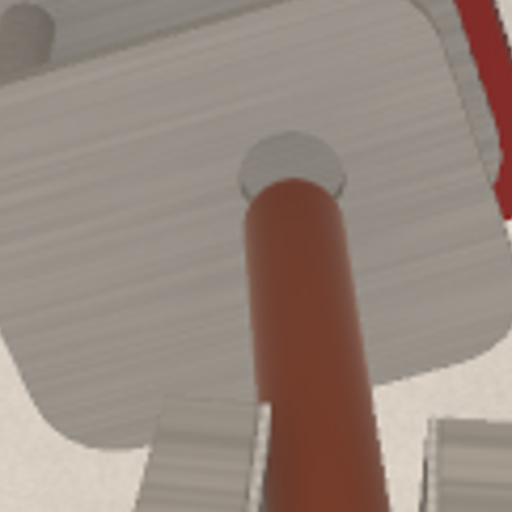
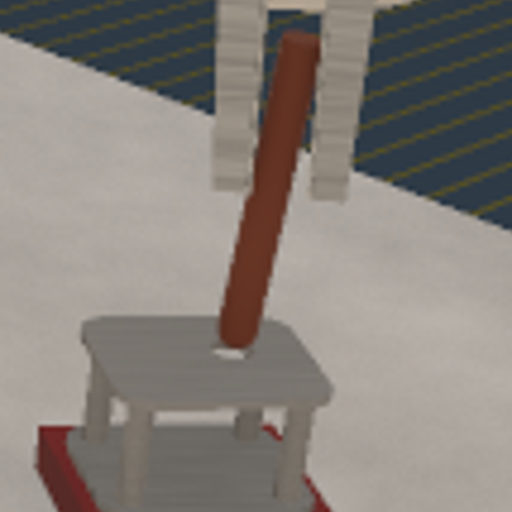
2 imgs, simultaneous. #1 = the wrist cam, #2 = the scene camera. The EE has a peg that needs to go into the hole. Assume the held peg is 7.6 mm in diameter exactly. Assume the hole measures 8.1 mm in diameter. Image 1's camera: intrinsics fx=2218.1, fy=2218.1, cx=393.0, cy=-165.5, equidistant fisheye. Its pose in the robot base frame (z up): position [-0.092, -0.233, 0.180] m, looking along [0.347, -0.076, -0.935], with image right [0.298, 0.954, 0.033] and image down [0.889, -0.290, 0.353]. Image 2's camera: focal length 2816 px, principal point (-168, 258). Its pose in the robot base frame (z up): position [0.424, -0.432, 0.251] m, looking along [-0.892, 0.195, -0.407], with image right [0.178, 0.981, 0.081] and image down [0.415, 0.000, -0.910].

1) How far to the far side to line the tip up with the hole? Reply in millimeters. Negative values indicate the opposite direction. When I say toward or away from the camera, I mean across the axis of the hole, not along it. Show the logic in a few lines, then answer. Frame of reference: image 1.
Image 1: tip at (291, 204), hole at (291, 178)
Image 2: tip at (233, 347), hole at (233, 349)
Let g be the gap along the axis, d the offset away from image 1's camera, and s the offset to the right in image 1
s ≈ 0.0 mm
In image 1 it looks 2.0 mm out along the axis: 0.49 g + 0.87 d = 2.0
In image 2 it looks 0.4 mm out along the axis: 0.91 g - 0.42 d + 0.02 s = 0.4
Solving: g = 1.2 mm, d = 1.6 mm
=> -1.6
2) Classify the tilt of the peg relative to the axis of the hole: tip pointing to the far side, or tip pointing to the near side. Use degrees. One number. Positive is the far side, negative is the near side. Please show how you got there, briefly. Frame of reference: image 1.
Tip at (291, 204)
30 mm back along its center line: (317, 429)
If it were straight, that would be at (287, 438)
The difference has a component of 8.7 px to the near side
At about 12.52 px/mm, that's 8.7 / 12.52 = 0.7 mm
Its back end leans asin(0.7 / 30) = 1° that way, so its tip points to the far side
=> 1
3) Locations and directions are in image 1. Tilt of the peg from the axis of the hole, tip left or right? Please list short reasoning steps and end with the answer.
Tip at (291, 204)
30 mm back along its center line: (317, 429)
If it were straight, that would be at (287, 438)
The difference has a component of 29.8 px right
At about 15.69 px/mm, that's 29.8 / 15.69 = 1.9 mm
Its back end leans asin(1.9 / 30) = 4° that way, so its tip points left
=> Left
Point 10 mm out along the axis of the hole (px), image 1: (290, 246)
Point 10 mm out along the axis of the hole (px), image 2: (240, 299)
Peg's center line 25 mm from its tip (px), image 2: (262, 221)
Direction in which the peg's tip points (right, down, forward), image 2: [-0.15, 0.91, 0.39]
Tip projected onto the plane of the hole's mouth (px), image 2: (232, 353)
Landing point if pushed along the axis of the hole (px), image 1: (291, 196)
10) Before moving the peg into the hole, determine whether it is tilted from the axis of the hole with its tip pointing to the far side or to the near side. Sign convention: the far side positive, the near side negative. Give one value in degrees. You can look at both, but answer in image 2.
-1
